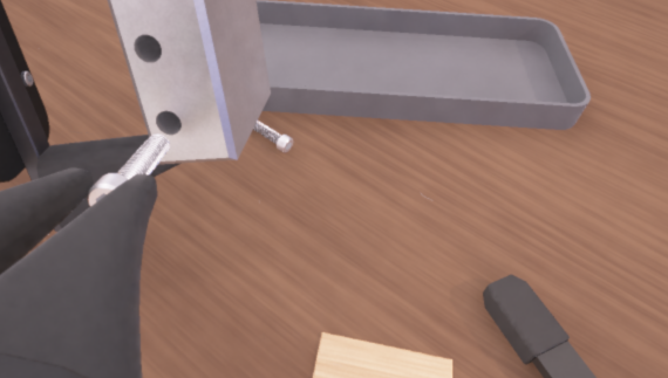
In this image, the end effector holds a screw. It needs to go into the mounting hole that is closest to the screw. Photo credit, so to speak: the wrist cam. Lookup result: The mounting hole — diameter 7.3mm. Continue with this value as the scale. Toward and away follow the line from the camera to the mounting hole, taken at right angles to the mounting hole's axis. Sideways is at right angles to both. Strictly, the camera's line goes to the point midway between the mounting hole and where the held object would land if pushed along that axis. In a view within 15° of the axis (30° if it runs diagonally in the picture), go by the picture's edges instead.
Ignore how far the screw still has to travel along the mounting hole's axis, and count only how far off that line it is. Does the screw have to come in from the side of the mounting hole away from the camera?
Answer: Yes
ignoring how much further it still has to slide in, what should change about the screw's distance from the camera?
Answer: make it closer
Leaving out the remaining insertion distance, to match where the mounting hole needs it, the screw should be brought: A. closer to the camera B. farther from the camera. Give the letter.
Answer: A
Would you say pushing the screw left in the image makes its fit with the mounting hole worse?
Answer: No
